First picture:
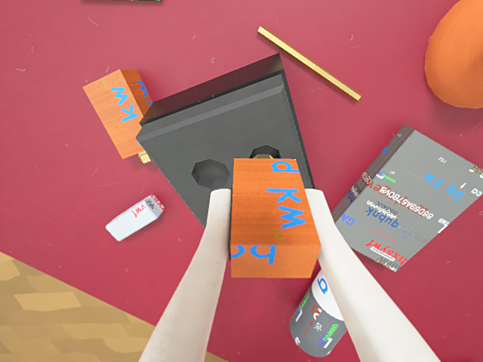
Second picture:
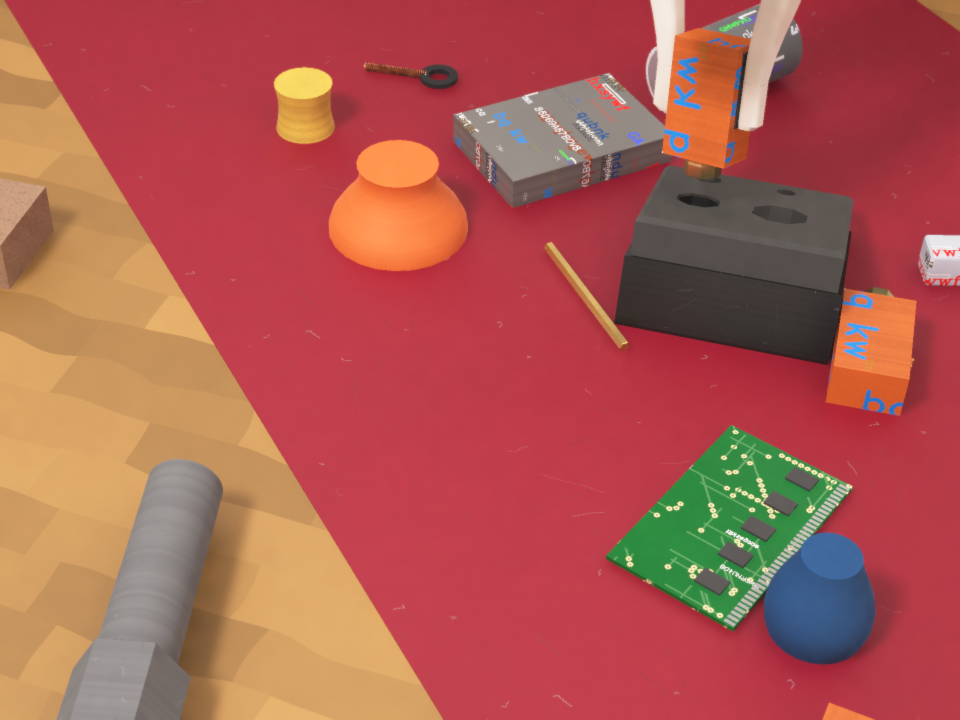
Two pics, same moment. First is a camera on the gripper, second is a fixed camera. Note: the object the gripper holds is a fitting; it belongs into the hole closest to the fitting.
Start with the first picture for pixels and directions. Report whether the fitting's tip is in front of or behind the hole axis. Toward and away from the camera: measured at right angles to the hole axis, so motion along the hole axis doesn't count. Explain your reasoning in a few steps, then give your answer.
The first picture: tip at (262, 165), hole at (265, 159)
The second picture: tip at (701, 174), hole at (698, 200)
Let g be the gap along the axis, d the offset away from the first picture's camera, and s the offset to the right in the first picture
s ≈ -1.5 mm
In the first picture it looks 2.7 mm out along the axis: 0.6 g + 0.8 d + 0.01 s = 2.7
In the second picture it looks 9.5 mm out along the axis: 0.96 g + 0.27 d + 0.1 s = 9.5
Solving: g = 11.5 mm, d = -5.3 mm
So: In front

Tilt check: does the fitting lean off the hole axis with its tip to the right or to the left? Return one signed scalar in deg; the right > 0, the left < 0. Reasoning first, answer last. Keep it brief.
Tip at (262, 165)
50 mm back along its center line: (273, 262)
If it were straight, that would be at (267, 266)
The difference has a component of 5.6 px to the right
At about 3.31 px/mm, that's 5.6 / 3.31 = 1.7 mm
Its rear end leans asin(1.7 / 50) = 2° that way, so its tip points to the left
So: -2

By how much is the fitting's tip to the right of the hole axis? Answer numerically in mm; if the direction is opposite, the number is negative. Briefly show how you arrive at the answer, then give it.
Tip at (262, 165), hole at (265, 159)
Gap along the axis ≈ 11.5 mm
Pushed straight in, it lands at (261, 151)
Its miss has a component of 3.0 px to the left
Scale that way ≈ 2.03 px/mm
Offset = 3.0 / 2.03 = 1.5 mm
So: -1.5

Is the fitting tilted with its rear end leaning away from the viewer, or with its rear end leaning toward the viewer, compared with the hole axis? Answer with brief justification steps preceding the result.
If it were straight, the fitting would be seen about 38° from end-on
It's seen about 36° from end-on
Its rear end leans 38 - 36 = 2° toward the viewer, so its tip points away from the viewer
So: Toward
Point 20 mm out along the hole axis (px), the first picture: (267, 186)
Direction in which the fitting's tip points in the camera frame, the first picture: [0.00, -0.63, 0.78]
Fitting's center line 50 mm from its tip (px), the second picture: (718, 38)
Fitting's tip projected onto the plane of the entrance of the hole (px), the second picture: (696, 204)

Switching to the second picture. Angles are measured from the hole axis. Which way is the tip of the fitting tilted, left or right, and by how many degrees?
Right, 3 degrees

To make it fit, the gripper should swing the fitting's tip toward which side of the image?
Left
